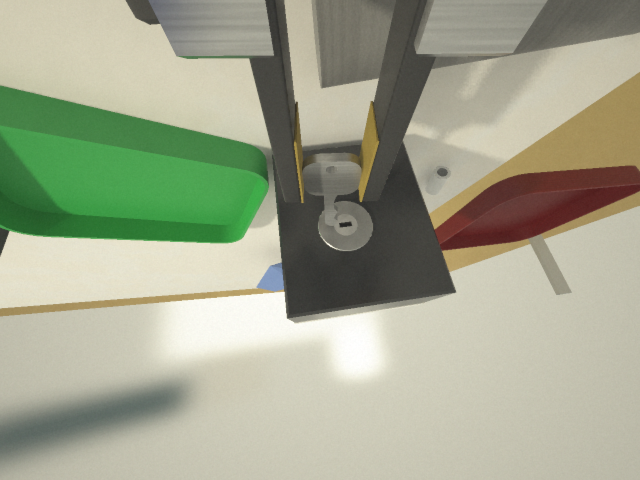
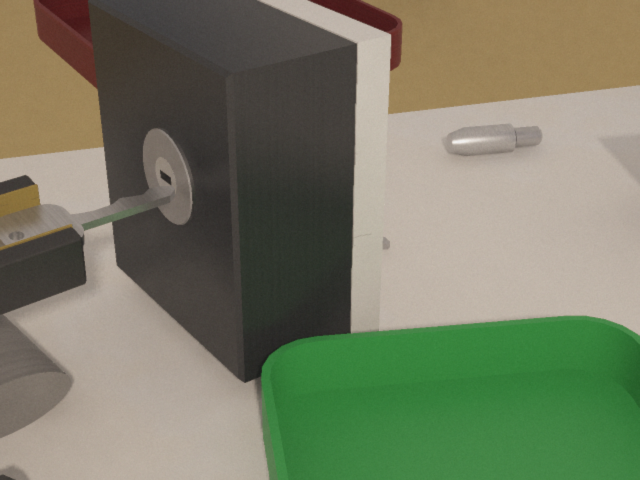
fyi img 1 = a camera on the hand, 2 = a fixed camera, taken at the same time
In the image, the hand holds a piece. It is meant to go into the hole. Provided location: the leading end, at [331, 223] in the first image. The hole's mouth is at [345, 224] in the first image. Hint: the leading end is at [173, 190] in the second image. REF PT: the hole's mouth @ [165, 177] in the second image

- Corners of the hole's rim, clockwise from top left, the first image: [338, 223], [351, 221], [352, 226], [339, 227]
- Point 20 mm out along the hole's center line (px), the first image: [350, 205]
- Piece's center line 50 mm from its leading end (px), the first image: [331, 159]
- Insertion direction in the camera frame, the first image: [-0.01, 0.38, 0.93]
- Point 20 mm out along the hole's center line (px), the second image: [102, 195]
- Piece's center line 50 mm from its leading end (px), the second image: [6, 244]
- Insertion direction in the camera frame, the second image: [0.81, -0.29, 0.51]
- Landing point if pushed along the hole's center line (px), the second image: [178, 189]
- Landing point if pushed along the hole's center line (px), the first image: [331, 225]

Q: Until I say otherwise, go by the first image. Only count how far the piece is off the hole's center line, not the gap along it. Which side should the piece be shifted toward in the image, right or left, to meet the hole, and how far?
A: Right, 7.2 mm

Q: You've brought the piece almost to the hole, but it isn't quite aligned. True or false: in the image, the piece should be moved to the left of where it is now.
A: False

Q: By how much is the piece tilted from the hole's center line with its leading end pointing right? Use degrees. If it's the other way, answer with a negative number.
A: 2.5

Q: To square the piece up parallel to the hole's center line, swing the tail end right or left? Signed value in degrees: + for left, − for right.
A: -2.5

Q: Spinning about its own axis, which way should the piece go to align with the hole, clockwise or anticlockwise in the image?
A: It should go anticlockwise.

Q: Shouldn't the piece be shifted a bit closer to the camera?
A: No

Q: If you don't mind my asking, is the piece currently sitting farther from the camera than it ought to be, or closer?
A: closer

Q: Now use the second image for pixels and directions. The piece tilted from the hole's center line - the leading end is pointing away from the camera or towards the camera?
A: Away

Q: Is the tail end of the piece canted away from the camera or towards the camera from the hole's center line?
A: Towards
